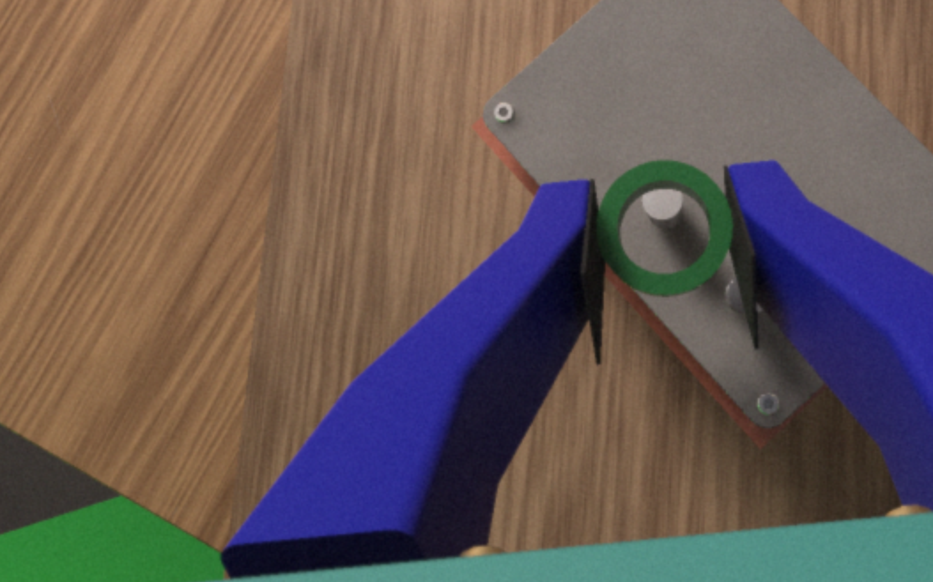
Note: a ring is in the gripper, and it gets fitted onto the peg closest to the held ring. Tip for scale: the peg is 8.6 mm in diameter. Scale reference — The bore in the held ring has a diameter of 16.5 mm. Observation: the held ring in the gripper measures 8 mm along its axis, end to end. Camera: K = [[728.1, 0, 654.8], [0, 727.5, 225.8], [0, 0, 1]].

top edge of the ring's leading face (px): (664, 169)

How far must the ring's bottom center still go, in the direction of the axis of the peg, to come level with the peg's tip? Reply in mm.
Hard to tell from nearly end-on: roughly 7 to 24 mm. A look from the side would help.
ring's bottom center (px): (664, 232)

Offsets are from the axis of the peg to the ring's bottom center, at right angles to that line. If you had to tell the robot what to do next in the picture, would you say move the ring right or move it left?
I'd say move it left.

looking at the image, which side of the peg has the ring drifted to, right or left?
right
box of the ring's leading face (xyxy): [601, 170, 728, 296]

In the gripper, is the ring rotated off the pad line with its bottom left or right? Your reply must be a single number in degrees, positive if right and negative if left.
0
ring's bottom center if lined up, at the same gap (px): (657, 184)
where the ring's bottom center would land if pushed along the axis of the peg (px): (668, 241)

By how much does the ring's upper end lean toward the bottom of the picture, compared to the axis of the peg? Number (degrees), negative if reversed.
-2

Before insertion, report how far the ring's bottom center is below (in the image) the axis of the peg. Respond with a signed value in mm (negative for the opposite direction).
9.0
